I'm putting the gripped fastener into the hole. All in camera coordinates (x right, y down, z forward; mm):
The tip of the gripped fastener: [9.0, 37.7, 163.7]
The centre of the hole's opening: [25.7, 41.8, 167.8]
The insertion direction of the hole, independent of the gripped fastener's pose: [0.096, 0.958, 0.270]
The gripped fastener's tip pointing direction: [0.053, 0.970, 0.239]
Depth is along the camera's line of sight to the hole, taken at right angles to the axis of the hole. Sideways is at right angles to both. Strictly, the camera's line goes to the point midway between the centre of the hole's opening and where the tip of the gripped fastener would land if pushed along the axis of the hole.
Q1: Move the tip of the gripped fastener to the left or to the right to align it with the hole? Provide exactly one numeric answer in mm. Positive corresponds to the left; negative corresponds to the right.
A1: -16
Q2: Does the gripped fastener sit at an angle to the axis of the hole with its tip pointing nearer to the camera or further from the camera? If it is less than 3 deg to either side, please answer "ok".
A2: ok
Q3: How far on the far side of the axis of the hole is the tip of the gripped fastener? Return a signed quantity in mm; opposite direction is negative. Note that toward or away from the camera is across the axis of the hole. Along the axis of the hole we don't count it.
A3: -4
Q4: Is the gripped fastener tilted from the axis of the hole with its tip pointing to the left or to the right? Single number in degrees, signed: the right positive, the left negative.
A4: -2
